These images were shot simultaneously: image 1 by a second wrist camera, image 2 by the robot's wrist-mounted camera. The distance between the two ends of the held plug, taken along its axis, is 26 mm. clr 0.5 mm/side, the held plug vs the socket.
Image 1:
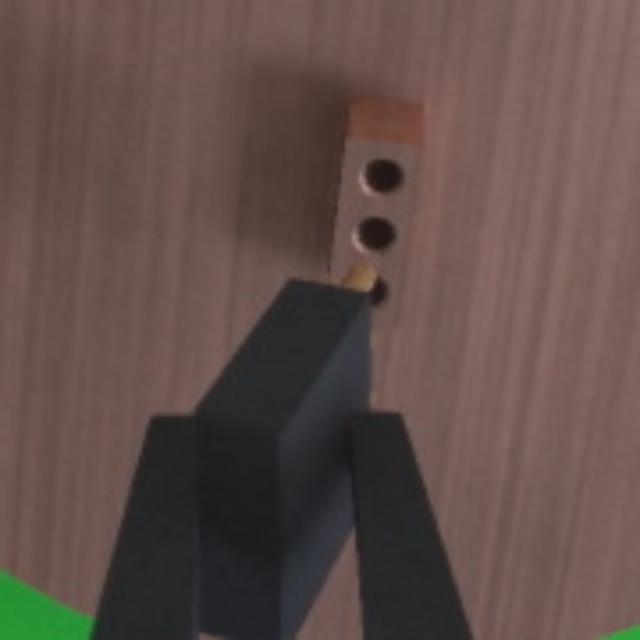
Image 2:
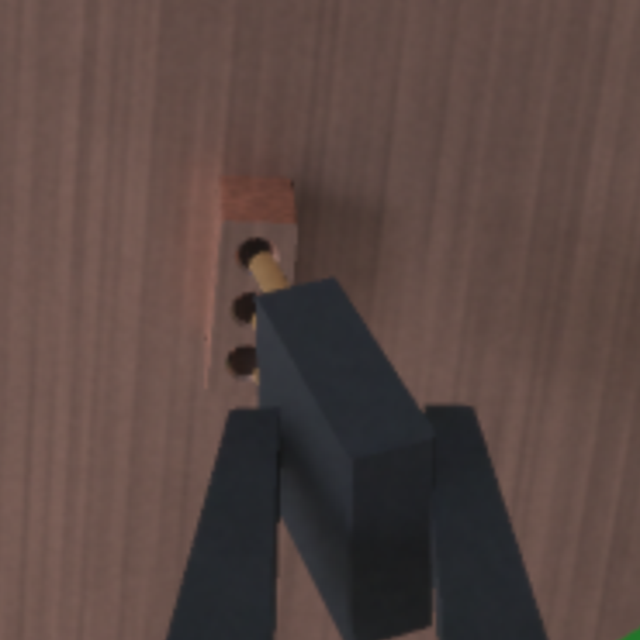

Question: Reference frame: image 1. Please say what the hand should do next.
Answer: Swing the held plug's tail end 16° right and 2° to the far side, pivoting on its tip. Twist it 7° clockwise, as seen from its tail end. Move the held plug 1 mm right and 4 mm to the near side. Then guide it straight in.
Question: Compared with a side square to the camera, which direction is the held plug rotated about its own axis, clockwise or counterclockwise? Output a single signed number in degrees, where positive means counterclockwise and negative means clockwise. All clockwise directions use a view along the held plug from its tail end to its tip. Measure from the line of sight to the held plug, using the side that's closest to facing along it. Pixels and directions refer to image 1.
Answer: 27
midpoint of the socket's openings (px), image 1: (374, 236)
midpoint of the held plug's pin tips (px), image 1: (362, 335)
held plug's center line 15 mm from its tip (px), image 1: (295, 444)
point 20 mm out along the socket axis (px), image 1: (370, 386)
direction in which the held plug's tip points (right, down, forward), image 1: [0.37, -0.25, 0.89]
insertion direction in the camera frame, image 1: [0.10, -0.31, 0.95]
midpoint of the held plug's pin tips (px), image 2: (263, 319)
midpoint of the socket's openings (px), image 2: (251, 310)
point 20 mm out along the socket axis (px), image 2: (262, 469)
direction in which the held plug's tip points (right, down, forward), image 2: [-0.34, -0.34, 0.88]
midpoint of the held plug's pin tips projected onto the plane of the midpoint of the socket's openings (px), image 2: (259, 266)
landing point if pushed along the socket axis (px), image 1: (364, 282)
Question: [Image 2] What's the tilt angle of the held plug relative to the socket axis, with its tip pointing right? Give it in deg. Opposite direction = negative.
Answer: -16
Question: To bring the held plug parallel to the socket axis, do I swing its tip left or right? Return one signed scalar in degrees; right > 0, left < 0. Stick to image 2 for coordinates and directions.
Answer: 16
